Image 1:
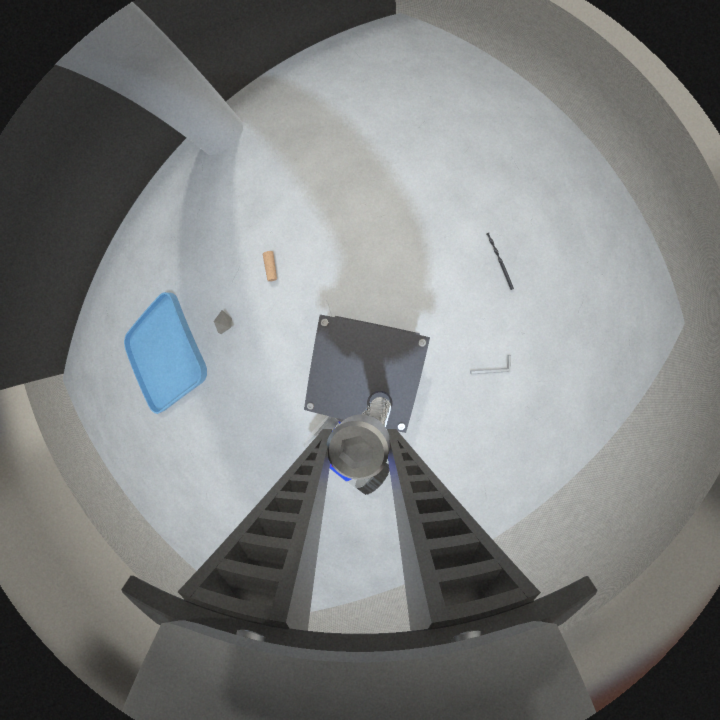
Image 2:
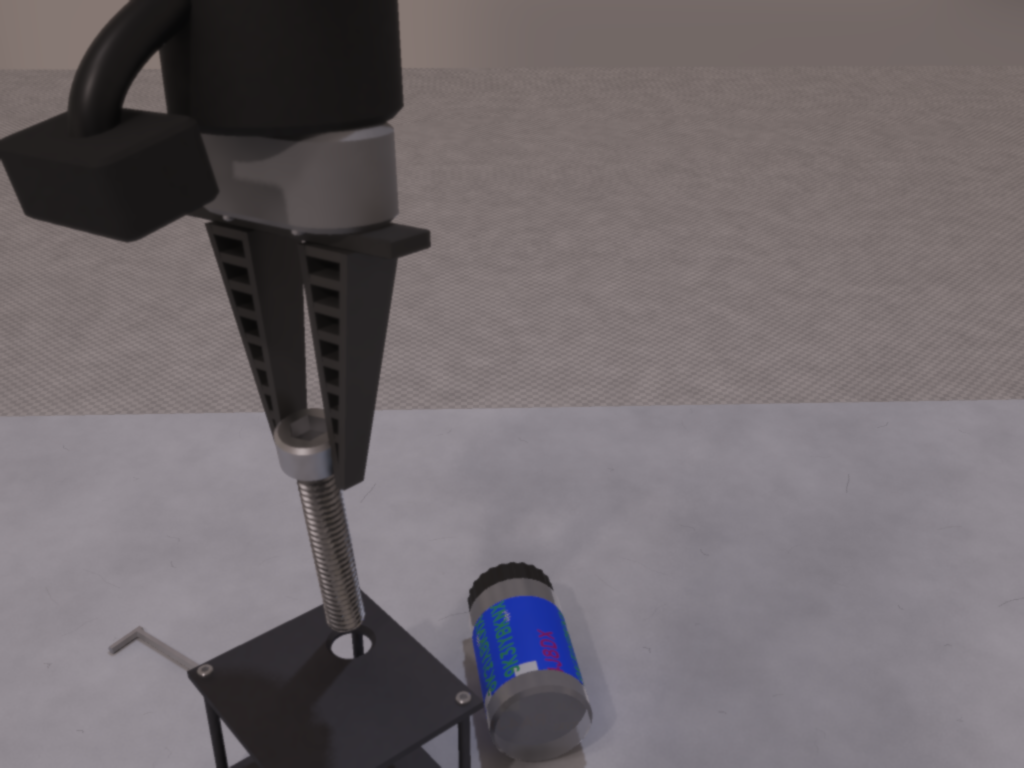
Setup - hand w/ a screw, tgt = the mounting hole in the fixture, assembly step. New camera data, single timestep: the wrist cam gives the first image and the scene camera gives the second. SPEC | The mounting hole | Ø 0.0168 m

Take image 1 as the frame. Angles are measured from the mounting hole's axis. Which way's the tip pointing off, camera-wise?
Away from the camera.

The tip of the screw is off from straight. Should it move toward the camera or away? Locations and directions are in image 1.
toward

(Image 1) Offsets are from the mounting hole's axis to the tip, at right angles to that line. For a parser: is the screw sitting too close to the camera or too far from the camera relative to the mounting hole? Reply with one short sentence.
It is too close to the camera.

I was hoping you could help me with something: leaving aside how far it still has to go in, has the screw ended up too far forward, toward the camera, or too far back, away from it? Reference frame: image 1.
forward

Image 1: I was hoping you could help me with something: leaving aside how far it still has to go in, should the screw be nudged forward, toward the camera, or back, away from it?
back

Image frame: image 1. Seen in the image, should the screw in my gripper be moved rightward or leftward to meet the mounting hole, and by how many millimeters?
Leftward, 0.9 mm

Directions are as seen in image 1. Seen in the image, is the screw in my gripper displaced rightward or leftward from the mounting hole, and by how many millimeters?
Rightward, 0.9 mm

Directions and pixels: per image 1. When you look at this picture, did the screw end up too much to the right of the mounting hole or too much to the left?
right

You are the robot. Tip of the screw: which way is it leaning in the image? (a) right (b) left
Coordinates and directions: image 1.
a

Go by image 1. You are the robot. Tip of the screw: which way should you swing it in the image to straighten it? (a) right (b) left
b

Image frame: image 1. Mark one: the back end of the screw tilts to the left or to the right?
left
